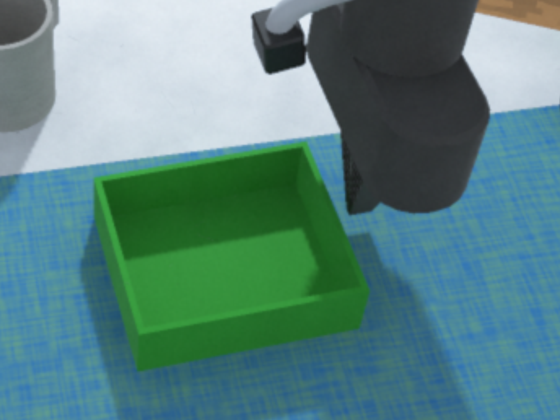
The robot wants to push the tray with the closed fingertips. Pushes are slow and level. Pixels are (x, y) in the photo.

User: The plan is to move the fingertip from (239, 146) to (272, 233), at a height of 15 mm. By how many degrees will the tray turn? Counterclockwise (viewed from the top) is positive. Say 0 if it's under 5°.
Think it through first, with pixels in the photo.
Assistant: In the photo, it goes mostly down.
The center of mass is at (224, 258).
The push's line passes right of the center of mass.
Pushing down, right of the center of mass, turns it clockwise.
Answer: -20
